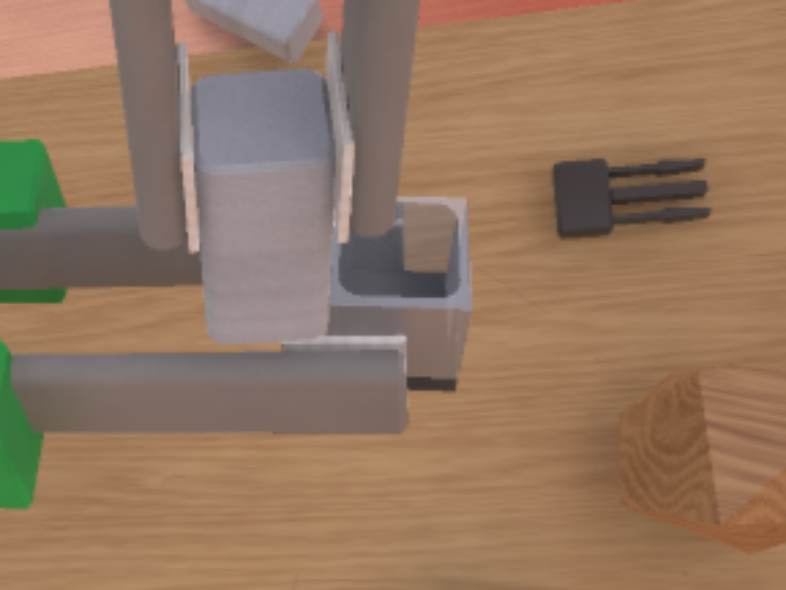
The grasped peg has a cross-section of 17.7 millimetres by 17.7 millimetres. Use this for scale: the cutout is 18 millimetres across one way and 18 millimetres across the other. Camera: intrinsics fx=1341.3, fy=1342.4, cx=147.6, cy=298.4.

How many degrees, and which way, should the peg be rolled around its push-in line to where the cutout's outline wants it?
7° clockwise.

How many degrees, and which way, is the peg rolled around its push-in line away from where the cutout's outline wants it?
7° counterclockwise.

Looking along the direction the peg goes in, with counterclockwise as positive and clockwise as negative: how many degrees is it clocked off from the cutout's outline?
7°

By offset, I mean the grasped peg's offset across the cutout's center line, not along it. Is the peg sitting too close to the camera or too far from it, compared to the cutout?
Too close

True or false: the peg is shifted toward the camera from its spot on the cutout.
True

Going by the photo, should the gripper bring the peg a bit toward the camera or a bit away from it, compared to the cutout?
A bit away from the camera, 11 mm.

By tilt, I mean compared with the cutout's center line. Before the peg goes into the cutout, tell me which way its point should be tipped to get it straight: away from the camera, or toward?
Away

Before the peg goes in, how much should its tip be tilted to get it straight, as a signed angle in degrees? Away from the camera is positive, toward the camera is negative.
+2°

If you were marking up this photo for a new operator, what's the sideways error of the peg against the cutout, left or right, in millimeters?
Left, 20 mm
